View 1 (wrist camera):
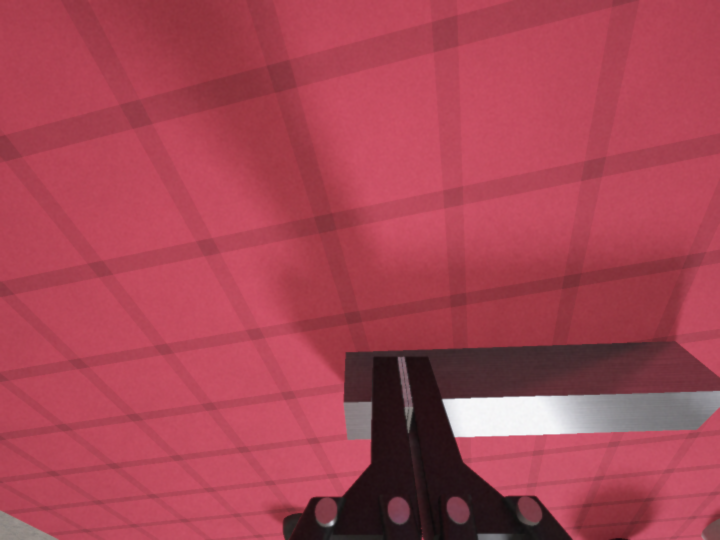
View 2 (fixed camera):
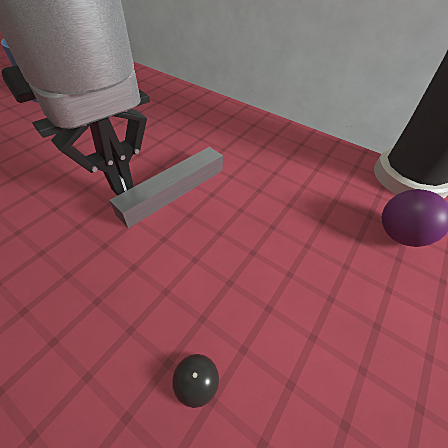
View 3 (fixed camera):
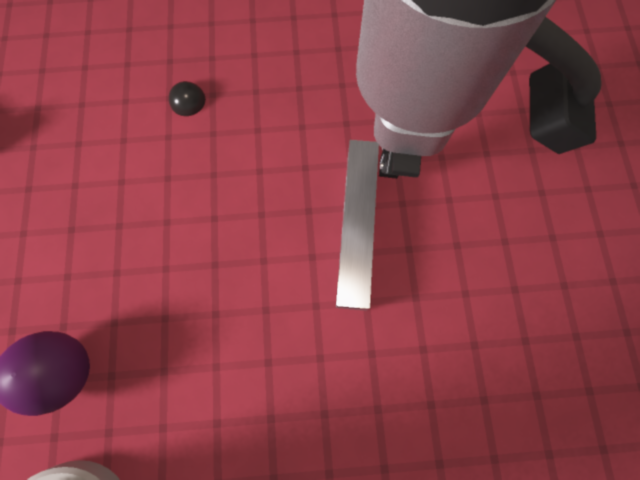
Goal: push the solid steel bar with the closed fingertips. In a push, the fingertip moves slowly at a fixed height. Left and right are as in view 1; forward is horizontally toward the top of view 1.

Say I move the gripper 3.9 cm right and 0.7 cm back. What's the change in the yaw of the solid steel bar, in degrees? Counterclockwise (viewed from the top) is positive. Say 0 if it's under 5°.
0
